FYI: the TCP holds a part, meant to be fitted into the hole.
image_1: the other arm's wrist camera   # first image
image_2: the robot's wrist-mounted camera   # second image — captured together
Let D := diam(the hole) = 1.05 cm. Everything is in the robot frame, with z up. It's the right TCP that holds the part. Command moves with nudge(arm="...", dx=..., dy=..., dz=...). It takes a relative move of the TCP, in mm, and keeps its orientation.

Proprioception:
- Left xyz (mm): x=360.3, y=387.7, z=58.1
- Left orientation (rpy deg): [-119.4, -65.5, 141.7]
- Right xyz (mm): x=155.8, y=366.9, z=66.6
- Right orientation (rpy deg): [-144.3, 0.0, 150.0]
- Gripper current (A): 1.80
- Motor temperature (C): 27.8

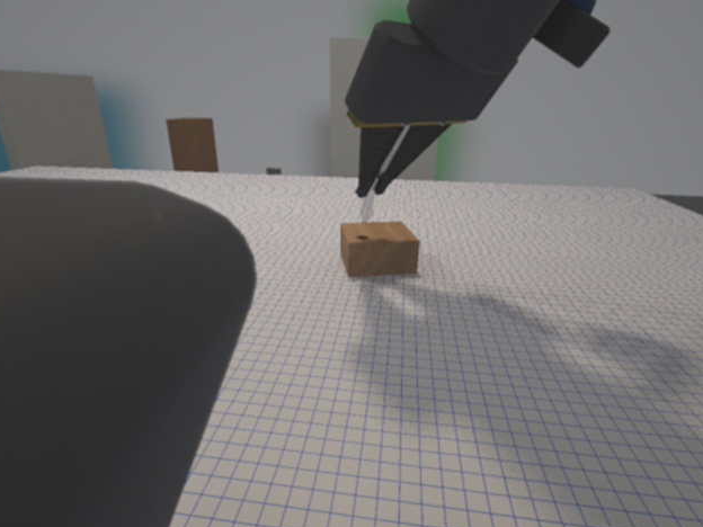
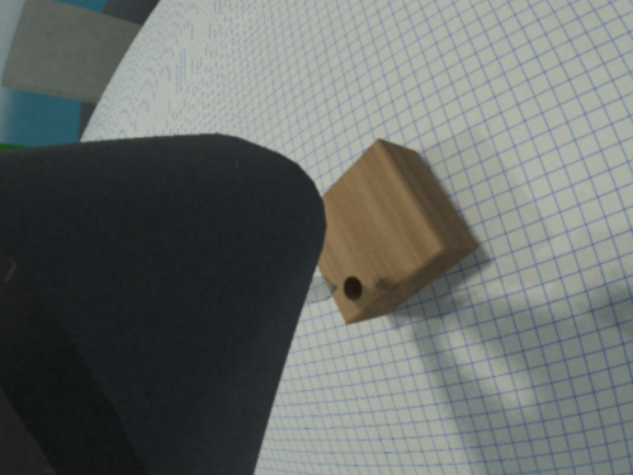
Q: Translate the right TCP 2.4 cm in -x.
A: nudge(arm="right", dx=-24.0, dy=0.0, dz=0.0)
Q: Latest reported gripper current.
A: 1.80 A
